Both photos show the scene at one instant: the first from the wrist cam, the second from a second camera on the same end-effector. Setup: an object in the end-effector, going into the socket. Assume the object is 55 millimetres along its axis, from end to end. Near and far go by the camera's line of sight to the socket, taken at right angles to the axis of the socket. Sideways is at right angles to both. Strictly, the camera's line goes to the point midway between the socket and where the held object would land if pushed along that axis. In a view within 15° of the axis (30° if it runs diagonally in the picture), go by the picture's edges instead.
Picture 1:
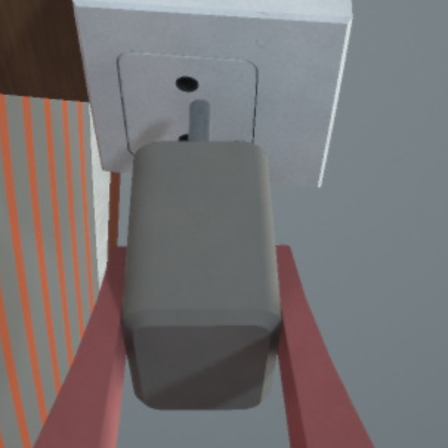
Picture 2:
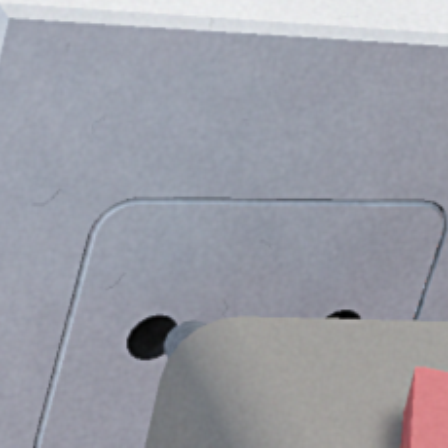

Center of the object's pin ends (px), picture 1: x=200, y=137
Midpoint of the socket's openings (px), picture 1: x=188, y=113
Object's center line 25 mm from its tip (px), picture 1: x=200, y=232
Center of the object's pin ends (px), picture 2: x=288, y=341
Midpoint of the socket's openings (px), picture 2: x=248, y=334
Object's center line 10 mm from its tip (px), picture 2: x=325, y=400
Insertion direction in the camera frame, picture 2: [-0.45, -0.41, 0.80]
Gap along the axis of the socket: 5.7 mm
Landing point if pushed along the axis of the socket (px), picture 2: x=264, y=304
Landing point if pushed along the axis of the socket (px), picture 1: x=202, y=117
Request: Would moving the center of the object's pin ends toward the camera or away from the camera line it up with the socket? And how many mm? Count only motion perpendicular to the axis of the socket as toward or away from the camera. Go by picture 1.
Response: Toward, 0.4 mm
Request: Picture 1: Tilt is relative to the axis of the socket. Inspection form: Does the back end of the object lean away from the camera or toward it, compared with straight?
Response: The back end leans 5.9° toward the camera.
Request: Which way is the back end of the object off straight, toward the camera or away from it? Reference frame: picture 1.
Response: Toward the camera, by 5.9°.
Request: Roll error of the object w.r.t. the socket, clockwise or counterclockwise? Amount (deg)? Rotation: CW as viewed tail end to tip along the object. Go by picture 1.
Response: 0.0°
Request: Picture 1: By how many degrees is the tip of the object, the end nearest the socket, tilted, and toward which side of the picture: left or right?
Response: 5.7° to the left
